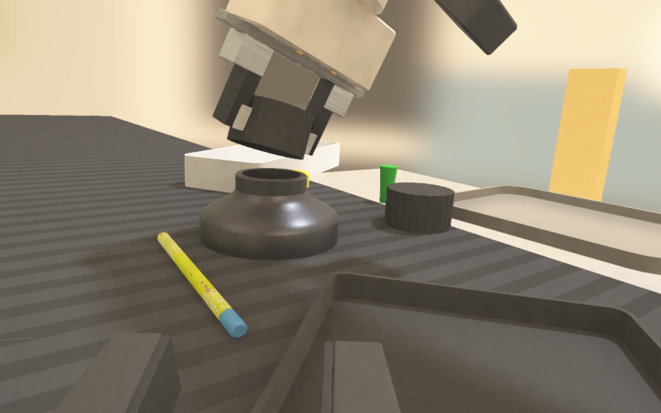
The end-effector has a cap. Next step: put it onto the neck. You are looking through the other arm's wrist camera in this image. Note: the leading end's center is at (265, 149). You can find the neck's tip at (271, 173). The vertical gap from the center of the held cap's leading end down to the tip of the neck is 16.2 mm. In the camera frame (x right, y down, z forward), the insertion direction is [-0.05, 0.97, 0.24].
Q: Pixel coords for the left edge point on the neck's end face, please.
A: (236, 172)
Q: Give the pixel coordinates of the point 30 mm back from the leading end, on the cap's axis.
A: (276, 108)
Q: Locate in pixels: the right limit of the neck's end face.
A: (305, 174)
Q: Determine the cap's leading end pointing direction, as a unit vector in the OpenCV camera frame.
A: [-0.25, 0.97, 0.01]
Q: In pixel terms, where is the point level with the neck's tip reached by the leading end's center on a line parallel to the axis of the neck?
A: (265, 172)
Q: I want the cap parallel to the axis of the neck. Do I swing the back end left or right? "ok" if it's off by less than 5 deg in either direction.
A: left
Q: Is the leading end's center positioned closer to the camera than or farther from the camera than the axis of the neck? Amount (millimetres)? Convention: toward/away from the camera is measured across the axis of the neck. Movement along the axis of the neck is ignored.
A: Unclear from this view: probably between 0 mm and 18 mm farther. I'd look again from closer, or from another side.
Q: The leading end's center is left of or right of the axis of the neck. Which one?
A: left
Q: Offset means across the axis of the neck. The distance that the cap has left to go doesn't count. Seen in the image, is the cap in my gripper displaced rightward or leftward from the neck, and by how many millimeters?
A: Leftward, 5 mm
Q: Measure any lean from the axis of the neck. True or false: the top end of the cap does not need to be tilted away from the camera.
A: True
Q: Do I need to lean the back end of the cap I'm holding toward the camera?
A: Yes.
